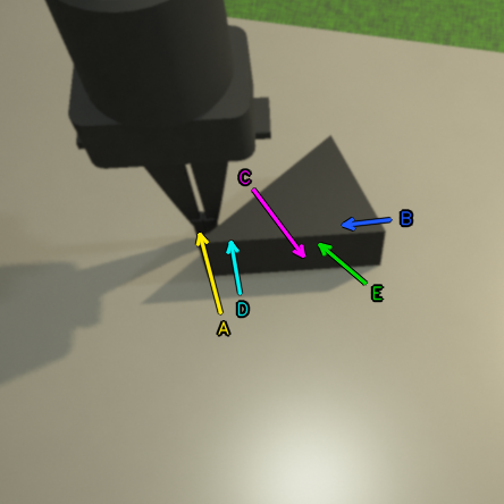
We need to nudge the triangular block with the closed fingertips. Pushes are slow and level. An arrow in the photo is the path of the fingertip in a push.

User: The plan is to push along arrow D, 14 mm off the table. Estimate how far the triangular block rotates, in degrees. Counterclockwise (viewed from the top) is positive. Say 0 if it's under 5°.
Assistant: -17
